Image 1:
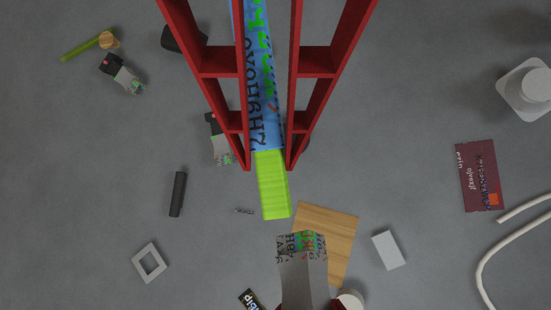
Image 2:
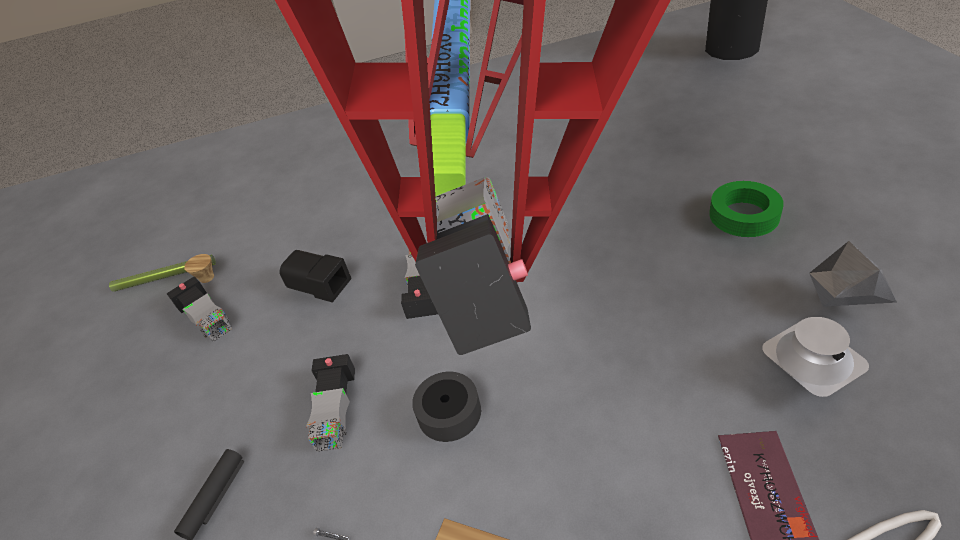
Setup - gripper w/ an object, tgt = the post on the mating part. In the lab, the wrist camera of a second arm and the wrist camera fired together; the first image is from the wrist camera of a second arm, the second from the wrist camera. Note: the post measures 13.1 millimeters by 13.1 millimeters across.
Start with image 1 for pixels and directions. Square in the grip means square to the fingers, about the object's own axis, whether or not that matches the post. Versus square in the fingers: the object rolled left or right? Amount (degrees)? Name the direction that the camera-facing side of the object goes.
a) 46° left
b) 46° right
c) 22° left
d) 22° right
c

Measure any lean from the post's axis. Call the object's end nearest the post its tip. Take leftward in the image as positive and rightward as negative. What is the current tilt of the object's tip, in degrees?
-3°

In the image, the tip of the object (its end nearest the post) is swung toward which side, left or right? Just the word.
right

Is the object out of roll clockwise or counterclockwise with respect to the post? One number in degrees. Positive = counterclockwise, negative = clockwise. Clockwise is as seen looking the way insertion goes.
22

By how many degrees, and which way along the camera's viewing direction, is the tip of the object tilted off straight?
27° away from the camera

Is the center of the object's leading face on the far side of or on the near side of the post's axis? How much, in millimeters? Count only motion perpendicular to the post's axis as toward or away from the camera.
1 mm to the near side

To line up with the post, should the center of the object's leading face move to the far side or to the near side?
far side

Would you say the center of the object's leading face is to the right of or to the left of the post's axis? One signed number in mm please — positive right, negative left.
9

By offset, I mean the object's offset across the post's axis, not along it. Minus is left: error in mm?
9 mm
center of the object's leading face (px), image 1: [300, 235]
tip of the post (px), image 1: [278, 215]
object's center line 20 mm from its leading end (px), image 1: [305, 279]
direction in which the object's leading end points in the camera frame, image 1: [-0.07, -0.91, 0.42]
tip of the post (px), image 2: [445, 188]
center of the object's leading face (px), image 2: [473, 210]
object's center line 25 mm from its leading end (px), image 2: [473, 237]
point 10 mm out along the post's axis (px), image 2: [444, 209]
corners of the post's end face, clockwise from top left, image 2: [424, 173], [464, 173], [465, 201], [427, 202]
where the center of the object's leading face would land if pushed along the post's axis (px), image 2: [473, 187]
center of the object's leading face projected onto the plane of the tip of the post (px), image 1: [297, 213]

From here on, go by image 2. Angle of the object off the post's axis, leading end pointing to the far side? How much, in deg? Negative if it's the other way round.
27

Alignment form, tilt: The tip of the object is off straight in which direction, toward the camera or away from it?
The tip is off straight by 27° away from the camera.
